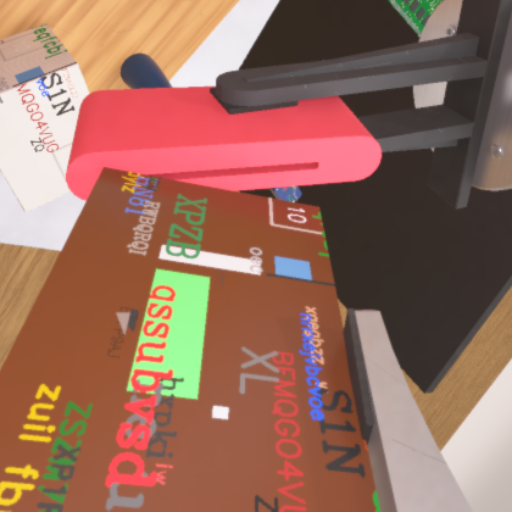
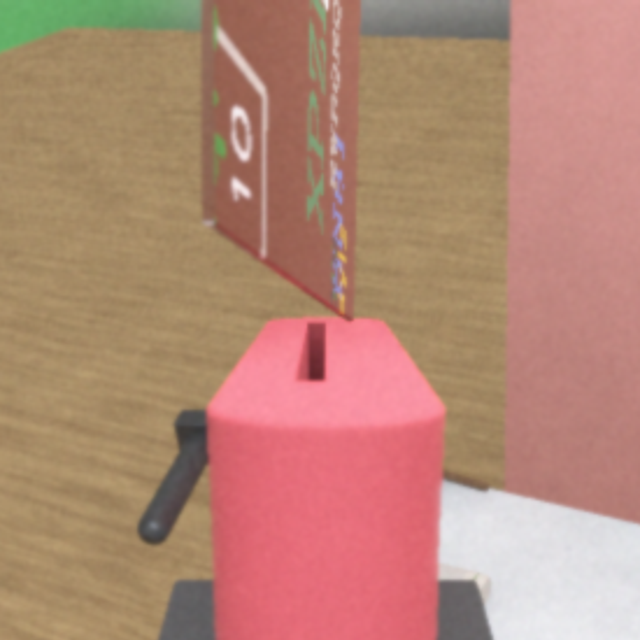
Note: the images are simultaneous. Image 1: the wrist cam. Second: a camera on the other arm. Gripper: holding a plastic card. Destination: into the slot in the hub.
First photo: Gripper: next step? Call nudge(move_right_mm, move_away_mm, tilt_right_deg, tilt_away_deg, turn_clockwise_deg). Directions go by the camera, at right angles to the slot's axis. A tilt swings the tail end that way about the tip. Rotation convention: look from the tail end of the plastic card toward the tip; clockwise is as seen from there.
nudge(1.1, -1.3, 10, 3, -12)
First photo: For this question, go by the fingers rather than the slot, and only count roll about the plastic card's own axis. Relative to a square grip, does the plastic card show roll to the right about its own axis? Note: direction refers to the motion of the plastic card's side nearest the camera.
yes
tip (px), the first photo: x=214, y=188
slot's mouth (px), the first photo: x=215, y=173
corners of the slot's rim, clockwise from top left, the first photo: x=102, y=177, x=318, y=161, x=317, y=168, x=103, y=185
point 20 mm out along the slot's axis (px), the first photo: x=226, y=216
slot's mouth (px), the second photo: x=314, y=344
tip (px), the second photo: x=298, y=286
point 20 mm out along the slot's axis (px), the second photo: x=313, y=103
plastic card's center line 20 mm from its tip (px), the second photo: x=301, y=50
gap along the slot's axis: 5.1 mm
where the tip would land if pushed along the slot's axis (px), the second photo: x=298, y=343
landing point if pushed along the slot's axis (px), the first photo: x=212, y=178
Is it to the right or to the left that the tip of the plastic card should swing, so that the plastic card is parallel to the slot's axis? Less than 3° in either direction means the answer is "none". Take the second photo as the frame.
none
